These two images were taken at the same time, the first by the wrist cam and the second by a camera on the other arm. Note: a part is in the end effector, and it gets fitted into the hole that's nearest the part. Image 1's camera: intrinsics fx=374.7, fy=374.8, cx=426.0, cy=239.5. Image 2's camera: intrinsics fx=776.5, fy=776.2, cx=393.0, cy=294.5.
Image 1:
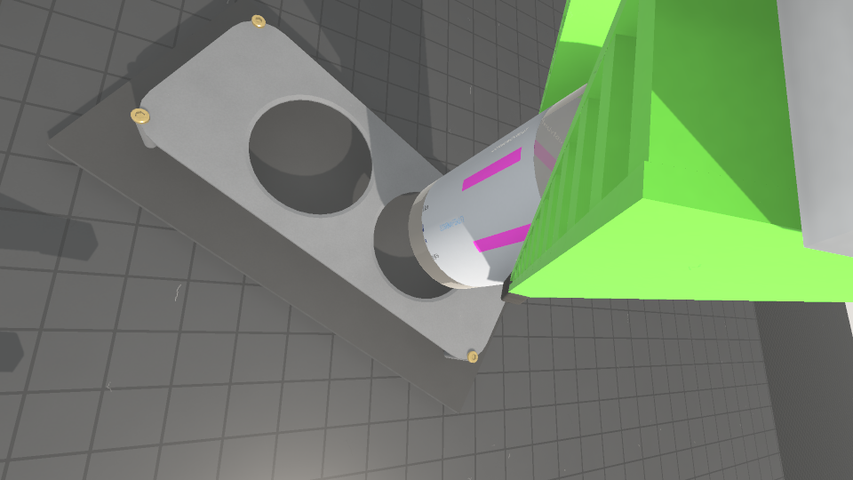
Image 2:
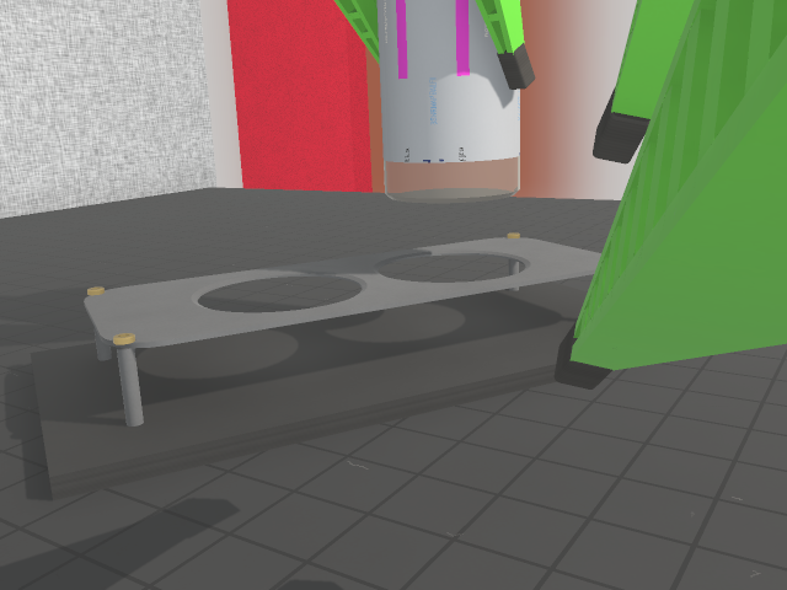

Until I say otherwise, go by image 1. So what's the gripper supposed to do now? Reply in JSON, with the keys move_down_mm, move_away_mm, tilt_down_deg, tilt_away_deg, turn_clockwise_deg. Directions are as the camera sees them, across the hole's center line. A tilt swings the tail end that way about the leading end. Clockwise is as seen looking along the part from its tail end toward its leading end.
{"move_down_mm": -0.9, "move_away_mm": -1.6, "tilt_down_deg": 0, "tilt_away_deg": 0, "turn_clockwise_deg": 0}
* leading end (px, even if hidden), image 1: (456, 233)
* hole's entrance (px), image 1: (425, 243)
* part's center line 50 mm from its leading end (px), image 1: (528, 207)
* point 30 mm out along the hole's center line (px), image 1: (454, 232)
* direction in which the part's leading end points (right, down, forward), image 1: [-0.48, 0.19, 0.86]
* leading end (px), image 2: (452, 194)
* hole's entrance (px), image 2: (451, 264)
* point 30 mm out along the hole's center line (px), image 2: (449, 192)
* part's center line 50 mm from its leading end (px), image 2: (449, 66)
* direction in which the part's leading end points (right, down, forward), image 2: [0.04, 0.97, 0.24]
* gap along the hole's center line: 28.6 mm
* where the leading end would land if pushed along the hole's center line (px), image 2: (453, 264)
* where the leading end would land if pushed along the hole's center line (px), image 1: (428, 244)
